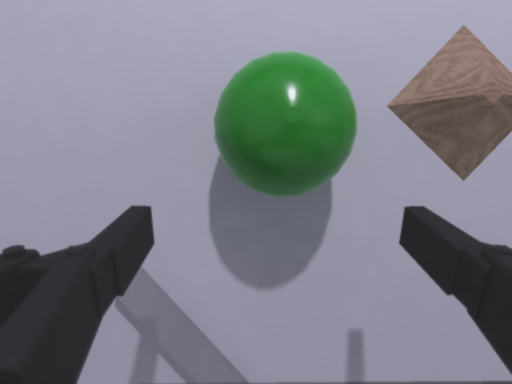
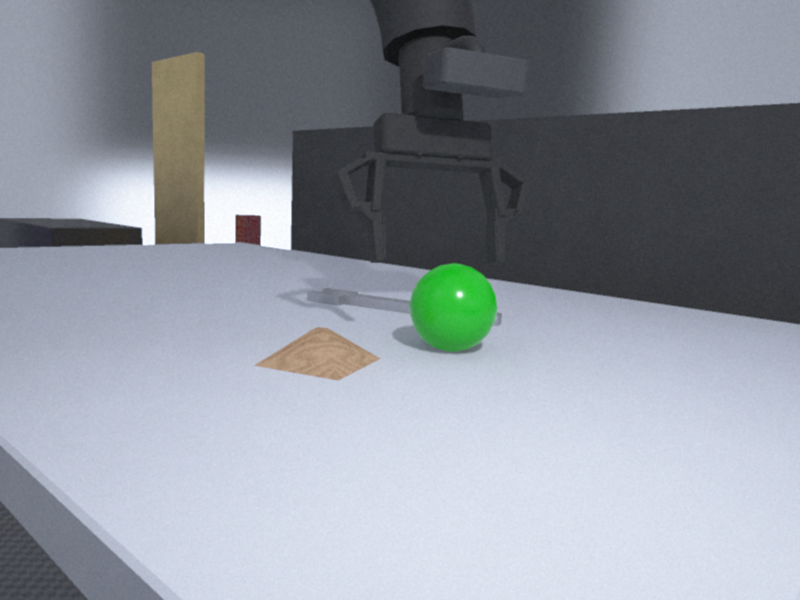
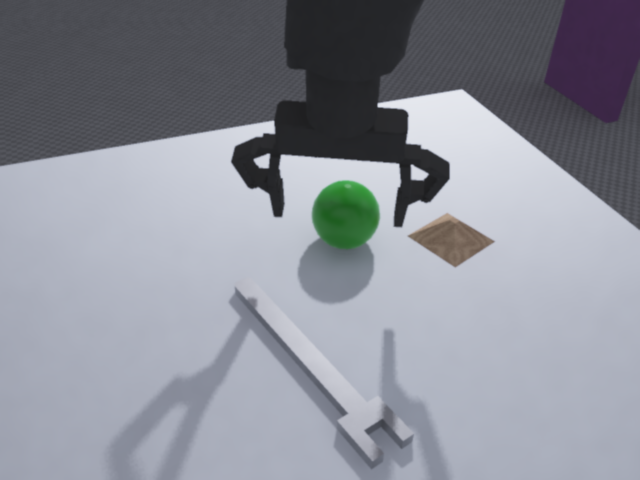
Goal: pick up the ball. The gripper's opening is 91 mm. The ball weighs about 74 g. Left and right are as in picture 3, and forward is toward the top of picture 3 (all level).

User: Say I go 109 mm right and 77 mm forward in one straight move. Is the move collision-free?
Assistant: No
